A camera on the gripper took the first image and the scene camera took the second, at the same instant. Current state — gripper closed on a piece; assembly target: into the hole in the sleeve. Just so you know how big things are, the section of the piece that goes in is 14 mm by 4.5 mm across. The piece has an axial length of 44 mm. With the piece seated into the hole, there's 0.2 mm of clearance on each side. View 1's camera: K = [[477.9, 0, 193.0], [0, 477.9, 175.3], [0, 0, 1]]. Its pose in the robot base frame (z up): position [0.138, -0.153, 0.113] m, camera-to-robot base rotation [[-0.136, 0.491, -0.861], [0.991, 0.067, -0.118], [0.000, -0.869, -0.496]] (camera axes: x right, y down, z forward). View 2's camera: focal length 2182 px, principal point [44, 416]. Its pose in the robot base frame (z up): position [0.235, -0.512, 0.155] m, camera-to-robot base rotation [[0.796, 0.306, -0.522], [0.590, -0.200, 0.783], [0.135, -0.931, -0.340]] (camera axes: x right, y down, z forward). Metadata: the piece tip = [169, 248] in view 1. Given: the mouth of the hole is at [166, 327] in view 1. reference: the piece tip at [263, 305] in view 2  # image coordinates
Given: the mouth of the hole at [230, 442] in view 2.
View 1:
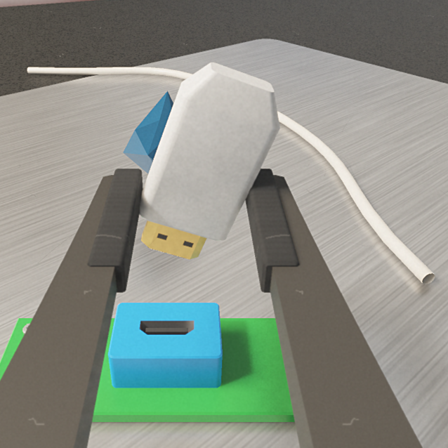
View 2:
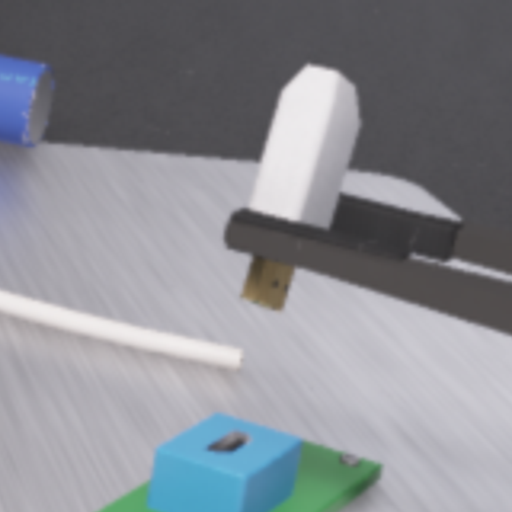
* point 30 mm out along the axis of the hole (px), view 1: [163, 235]
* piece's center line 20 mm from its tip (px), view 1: [199, 178]
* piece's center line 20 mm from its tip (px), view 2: [294, 201]
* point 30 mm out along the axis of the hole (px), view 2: [257, 290]
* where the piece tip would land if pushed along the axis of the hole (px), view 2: [238, 442]
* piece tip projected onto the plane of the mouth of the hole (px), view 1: [172, 330]
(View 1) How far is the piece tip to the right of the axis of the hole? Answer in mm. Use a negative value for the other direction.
1
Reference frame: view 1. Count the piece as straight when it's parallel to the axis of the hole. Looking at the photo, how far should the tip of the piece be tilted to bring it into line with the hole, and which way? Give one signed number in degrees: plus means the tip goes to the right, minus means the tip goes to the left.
20°
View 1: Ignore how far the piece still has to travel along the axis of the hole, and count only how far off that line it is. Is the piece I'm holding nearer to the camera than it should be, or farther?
It's nearer than it should be.
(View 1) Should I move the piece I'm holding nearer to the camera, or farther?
I should move it farther.
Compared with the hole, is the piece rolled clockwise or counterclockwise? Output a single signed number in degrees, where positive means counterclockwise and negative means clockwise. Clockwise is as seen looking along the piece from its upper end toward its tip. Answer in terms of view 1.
0
